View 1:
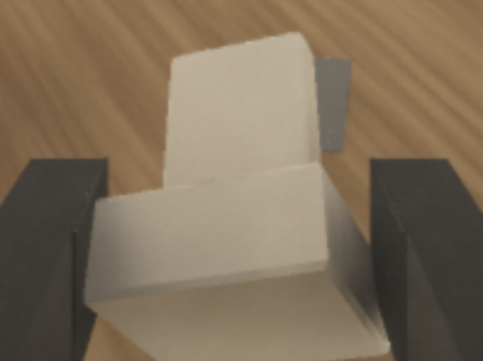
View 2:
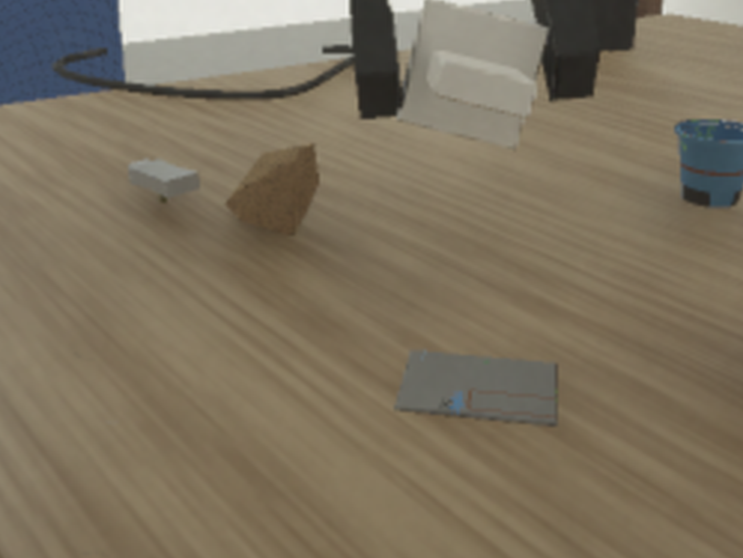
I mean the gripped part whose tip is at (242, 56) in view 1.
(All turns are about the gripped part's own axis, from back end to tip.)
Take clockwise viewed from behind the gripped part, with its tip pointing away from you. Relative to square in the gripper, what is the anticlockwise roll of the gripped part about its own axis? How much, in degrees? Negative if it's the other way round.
+20

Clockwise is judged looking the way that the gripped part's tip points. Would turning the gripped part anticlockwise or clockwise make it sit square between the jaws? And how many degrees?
Clockwise, 20 deg

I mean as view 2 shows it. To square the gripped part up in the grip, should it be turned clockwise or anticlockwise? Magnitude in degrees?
Anticlockwise, 20 deg

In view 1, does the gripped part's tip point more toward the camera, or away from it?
Away
